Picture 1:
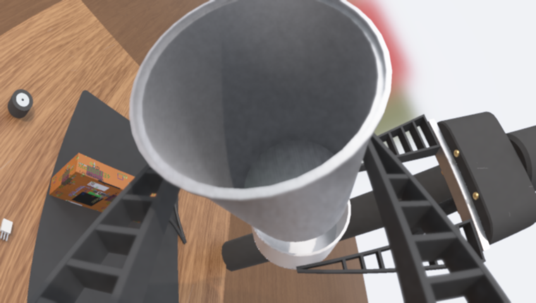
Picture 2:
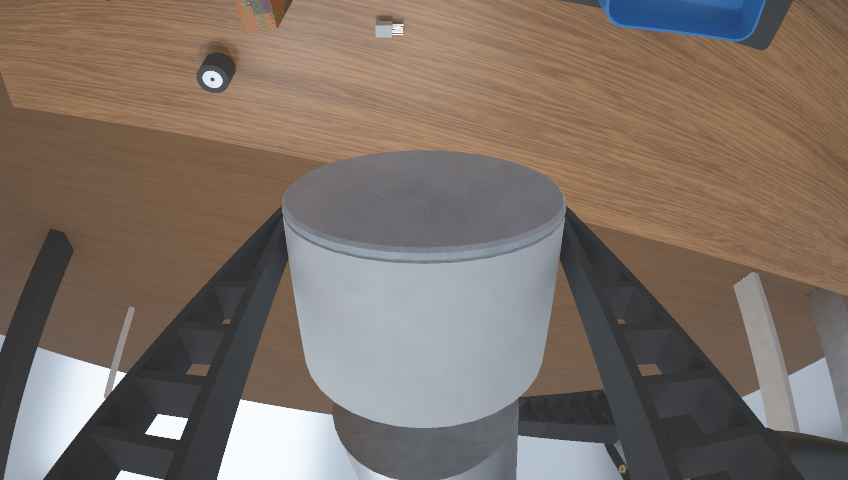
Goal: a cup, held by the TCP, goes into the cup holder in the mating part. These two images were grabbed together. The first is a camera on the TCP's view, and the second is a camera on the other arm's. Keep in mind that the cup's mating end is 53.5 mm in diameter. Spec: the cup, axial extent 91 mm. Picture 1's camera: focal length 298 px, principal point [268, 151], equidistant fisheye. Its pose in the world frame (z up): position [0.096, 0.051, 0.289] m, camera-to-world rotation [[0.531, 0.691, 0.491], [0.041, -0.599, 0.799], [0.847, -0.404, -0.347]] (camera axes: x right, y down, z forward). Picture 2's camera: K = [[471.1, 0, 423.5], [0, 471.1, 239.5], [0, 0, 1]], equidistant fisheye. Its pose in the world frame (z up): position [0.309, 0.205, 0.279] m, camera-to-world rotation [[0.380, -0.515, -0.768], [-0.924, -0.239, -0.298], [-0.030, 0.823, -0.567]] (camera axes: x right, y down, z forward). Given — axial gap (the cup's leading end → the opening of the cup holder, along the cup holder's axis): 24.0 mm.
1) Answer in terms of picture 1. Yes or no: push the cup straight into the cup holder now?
No. Swing the cup's tail end 8° right and 10° away from the camera, pivoting on its tip. Move the cup 4.1 mm right and 1.4 mm away from the camera. Then push it straight in.
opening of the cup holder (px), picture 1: [300, 205]
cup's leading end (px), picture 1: [295, 188]
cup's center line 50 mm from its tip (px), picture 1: [279, 143]
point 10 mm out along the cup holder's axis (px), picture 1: [301, 198]
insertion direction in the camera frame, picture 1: [0.02, 0.55, 0.84]
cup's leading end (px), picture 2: [423, 396]
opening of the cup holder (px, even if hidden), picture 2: [424, 340]
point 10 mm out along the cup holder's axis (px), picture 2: [424, 370]
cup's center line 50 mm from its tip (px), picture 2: [439, 469]
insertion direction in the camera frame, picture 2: [0.00, -0.90, -0.43]
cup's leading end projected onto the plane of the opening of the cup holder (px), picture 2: [423, 329]
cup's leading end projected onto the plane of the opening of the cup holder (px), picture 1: [292, 206]

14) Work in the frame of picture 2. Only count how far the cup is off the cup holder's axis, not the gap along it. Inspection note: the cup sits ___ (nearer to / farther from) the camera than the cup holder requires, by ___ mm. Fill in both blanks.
Farther from, 4.3 mm

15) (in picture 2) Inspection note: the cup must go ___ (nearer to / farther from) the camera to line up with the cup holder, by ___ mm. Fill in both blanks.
Nearer to, 4.3 mm

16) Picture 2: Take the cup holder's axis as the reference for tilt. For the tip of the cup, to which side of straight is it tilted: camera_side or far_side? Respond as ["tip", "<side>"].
["tip", "camera_side"]
